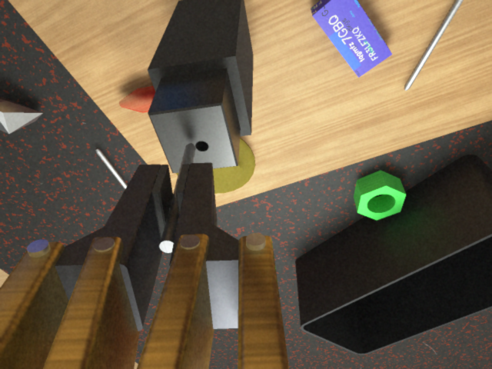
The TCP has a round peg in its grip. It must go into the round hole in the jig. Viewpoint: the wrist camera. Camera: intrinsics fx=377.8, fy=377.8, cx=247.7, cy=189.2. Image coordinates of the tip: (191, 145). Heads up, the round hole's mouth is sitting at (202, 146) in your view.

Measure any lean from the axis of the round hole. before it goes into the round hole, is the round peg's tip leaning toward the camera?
no
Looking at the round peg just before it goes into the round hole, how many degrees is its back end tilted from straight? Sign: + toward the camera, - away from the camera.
+12°
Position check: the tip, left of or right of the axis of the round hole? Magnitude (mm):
4.6 mm left
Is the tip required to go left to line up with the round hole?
no
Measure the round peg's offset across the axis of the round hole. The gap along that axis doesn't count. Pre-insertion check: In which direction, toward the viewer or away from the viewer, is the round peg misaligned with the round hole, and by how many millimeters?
Toward the viewer, 0.9 mm
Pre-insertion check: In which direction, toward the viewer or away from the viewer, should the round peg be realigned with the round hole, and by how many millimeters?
Away from the viewer, 0.9 mm
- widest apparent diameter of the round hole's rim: 13 px
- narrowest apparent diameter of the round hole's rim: 10 px
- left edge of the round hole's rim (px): (195, 144)
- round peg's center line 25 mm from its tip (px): (184, 175)
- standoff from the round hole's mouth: 2.2 mm
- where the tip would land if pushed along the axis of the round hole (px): (191, 142)
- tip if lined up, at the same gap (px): (201, 149)
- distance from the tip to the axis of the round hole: 4.7 mm
